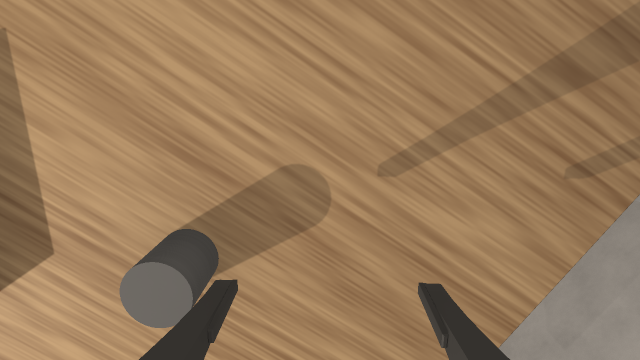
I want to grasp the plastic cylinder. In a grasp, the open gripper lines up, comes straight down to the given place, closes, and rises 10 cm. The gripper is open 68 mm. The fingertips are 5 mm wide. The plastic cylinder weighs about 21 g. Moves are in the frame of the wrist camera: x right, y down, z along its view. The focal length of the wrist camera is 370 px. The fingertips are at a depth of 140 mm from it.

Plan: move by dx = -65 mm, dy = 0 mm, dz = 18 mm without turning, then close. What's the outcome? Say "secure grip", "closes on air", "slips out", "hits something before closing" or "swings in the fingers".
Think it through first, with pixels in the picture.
Open fingertips: (96, 273) and (254, 275)
Their height above the table: 24 mm
Way in: clear.
The fingers overlap it by 12 mm from their tips.
Width at the pads: 28 mm
Once gripped, the pads press on it about 5° from head-on.
Weight: about 21 g
Center of mass: (174, 274), 3 mm horizontally from the middle of where it's gripped
The pads can hold that.
Answer: secure grip

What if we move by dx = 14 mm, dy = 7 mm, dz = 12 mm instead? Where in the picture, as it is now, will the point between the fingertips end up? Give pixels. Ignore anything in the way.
(362, 293)

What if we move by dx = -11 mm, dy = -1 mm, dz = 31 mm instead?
(302, 265)

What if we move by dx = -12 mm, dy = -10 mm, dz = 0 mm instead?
(296, 259)

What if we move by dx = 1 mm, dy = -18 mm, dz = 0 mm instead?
(330, 239)
